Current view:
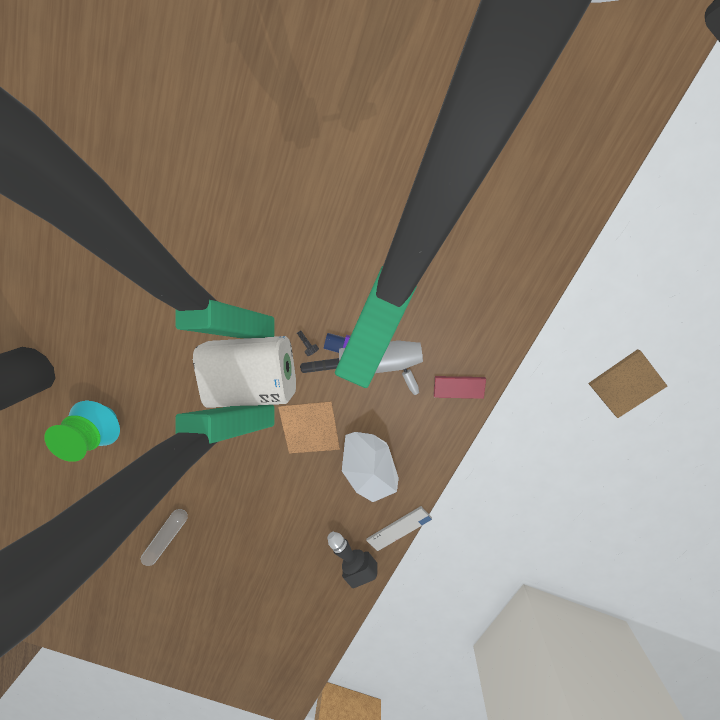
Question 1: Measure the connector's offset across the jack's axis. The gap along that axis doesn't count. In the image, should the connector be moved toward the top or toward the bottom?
Top
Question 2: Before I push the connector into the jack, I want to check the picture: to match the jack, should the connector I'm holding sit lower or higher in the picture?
higher
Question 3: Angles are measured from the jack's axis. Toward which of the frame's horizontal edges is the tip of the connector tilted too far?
Toward the bottom edge
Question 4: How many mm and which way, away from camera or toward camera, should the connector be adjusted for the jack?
2.3 mm toward the camera.
